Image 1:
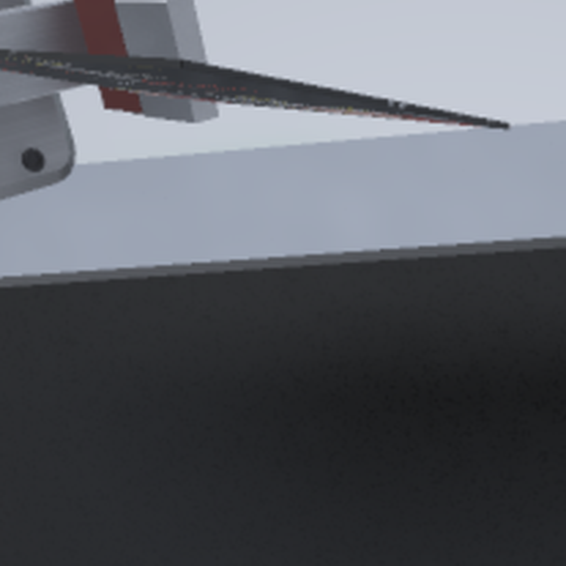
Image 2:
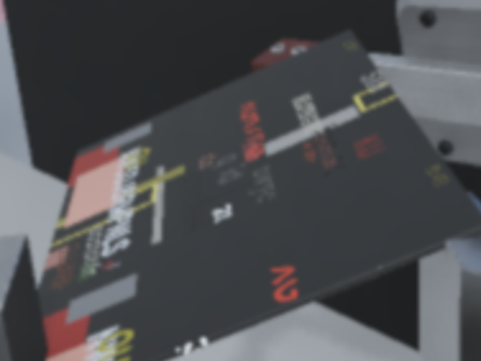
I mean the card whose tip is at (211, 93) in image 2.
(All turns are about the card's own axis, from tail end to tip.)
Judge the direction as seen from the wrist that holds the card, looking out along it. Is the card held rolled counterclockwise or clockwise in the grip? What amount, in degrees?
counterclockwise, 19°

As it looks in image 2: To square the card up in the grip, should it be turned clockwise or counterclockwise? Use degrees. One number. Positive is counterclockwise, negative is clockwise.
-19
